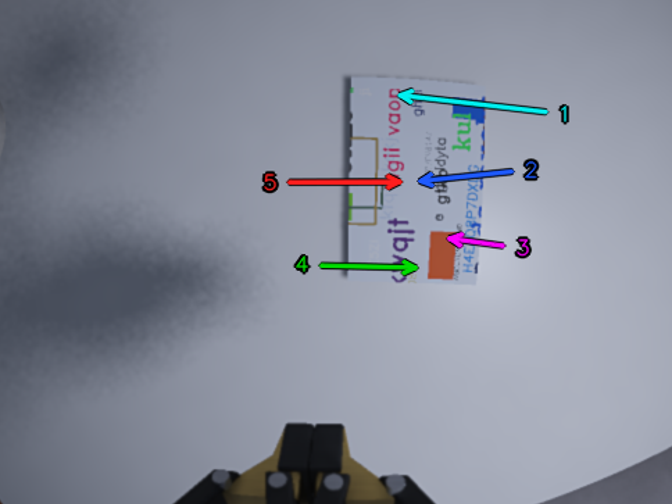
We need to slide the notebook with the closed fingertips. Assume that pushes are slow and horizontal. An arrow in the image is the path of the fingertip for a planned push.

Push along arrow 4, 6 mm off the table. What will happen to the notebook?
It slides, and turns counterclockwise by about 30° (seen from above).
